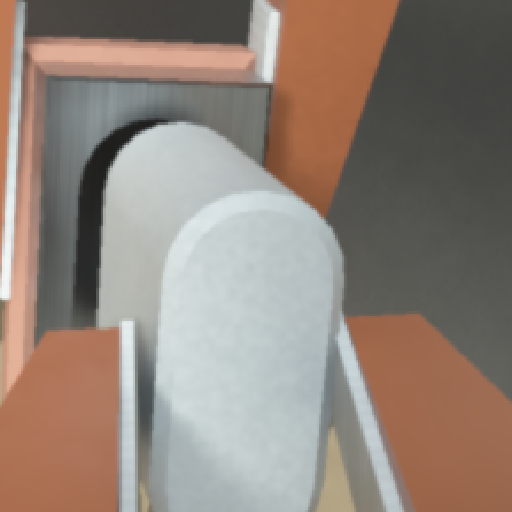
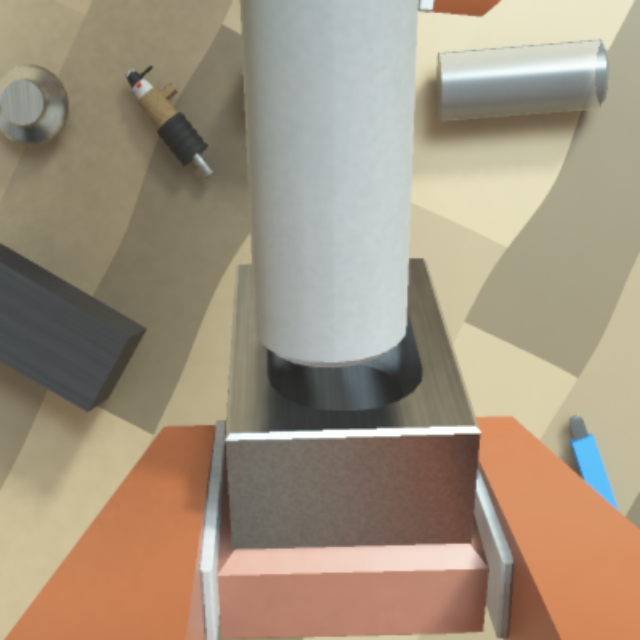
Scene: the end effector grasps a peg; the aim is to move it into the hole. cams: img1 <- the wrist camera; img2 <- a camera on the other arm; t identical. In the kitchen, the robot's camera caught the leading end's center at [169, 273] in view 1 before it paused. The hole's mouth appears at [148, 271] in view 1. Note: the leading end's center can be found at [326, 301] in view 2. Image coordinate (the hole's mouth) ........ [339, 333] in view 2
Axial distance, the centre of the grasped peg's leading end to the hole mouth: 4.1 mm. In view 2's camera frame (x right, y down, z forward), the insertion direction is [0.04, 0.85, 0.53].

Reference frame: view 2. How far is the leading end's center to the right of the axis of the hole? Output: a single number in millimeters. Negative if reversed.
-1
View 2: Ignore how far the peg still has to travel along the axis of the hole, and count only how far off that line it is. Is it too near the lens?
Yes
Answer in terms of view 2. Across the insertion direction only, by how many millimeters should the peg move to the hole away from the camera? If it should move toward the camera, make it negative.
+1 mm
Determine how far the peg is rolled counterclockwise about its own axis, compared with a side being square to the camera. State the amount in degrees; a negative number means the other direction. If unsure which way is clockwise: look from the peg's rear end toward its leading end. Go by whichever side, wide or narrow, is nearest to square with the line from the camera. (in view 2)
3
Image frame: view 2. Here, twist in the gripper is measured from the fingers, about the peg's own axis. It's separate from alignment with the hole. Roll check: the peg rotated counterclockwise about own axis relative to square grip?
No
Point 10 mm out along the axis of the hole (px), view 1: [164, 297]
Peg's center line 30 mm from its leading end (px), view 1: [232, 365]
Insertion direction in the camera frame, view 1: [-0.12, -0.29, 0.95]
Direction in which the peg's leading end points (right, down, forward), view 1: [-0.12, -0.29, 0.95]
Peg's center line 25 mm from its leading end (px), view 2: [324, 40]
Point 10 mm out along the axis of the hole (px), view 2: [340, 241]
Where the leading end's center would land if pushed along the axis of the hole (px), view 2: [326, 338]
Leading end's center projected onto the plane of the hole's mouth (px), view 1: [162, 263]
